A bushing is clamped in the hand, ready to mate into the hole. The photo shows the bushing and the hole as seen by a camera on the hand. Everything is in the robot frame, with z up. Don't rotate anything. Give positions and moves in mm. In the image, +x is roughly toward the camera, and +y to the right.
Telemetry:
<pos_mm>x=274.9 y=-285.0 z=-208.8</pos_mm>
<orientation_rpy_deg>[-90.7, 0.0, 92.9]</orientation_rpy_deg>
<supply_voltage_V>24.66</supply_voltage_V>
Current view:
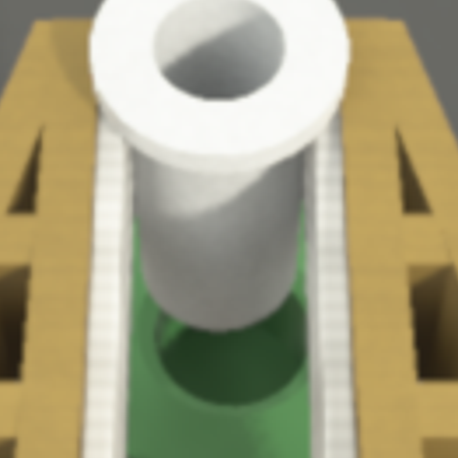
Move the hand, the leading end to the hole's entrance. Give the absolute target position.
x=275.1 y=-283.9 z=-219.6
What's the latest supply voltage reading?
24.66 V
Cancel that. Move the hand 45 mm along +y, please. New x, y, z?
x=274.9 y=-240.0 z=-208.8
